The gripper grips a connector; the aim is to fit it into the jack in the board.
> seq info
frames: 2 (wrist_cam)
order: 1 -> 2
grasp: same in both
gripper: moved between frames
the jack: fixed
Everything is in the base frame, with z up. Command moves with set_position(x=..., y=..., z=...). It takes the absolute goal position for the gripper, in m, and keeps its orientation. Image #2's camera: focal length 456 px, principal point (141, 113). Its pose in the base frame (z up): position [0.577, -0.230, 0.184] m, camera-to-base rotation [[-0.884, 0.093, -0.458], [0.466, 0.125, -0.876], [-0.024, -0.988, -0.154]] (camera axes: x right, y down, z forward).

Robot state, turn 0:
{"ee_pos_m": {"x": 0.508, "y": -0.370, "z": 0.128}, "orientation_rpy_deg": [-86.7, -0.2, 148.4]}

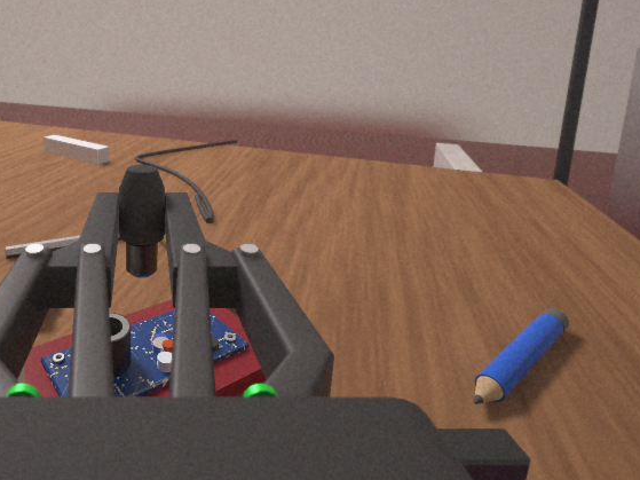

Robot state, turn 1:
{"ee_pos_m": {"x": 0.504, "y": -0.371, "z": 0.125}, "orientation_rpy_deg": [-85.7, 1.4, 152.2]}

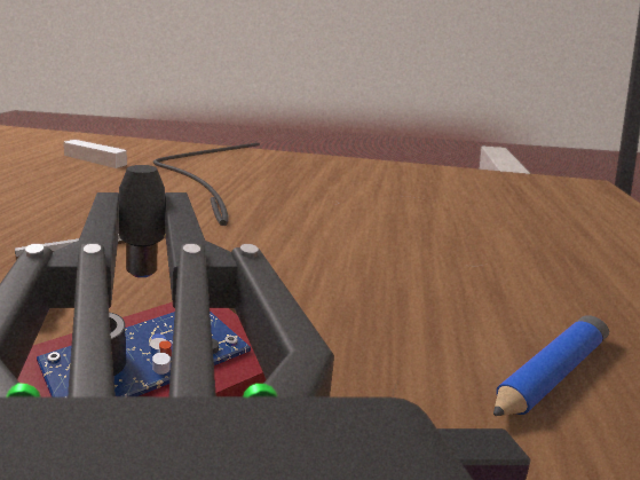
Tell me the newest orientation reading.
[-85.7, 1.4, 152.2]
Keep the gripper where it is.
set_position(x=0.504, y=-0.371, z=0.125)
